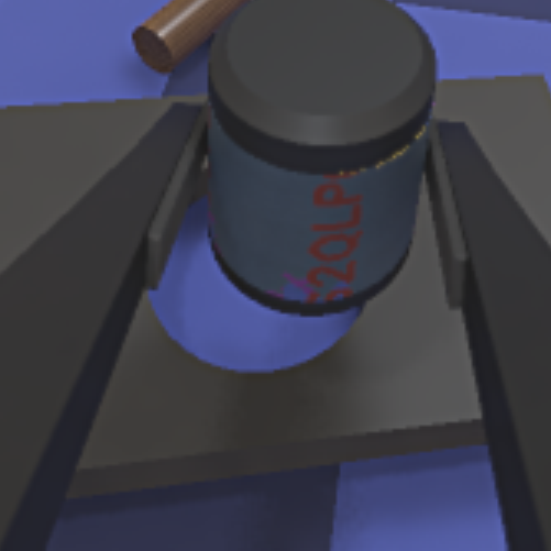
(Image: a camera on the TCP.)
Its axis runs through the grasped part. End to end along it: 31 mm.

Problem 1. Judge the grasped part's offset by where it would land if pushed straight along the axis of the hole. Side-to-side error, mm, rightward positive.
7 mm
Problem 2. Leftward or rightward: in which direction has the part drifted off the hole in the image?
Rightward
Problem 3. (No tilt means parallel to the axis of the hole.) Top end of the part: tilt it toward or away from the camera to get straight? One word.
toward
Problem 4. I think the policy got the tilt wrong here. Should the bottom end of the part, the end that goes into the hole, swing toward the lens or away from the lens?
away
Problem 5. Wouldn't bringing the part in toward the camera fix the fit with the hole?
No
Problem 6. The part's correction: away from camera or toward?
Away from the camera.
